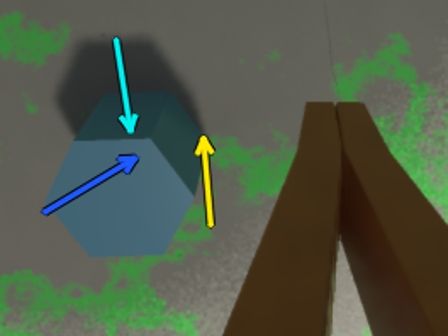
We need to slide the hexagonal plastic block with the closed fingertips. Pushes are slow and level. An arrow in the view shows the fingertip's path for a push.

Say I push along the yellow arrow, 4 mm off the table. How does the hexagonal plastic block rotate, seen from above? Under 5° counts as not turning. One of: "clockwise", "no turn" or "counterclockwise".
counterclockwise
